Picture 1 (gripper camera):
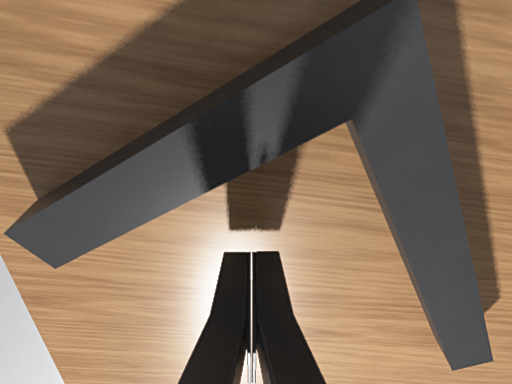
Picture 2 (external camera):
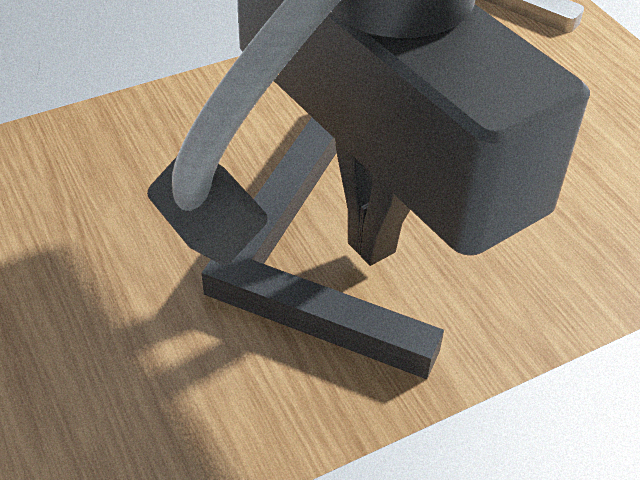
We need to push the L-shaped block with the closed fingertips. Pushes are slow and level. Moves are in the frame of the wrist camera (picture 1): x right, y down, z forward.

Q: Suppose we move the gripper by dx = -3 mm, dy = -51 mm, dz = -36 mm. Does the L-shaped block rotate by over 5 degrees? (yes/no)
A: yes

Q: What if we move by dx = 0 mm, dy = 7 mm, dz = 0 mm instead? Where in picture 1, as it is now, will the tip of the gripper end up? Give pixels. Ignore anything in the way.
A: (251, 288)

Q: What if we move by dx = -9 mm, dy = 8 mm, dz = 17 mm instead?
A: (229, 276)

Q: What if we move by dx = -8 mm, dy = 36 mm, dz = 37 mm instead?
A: (234, 326)
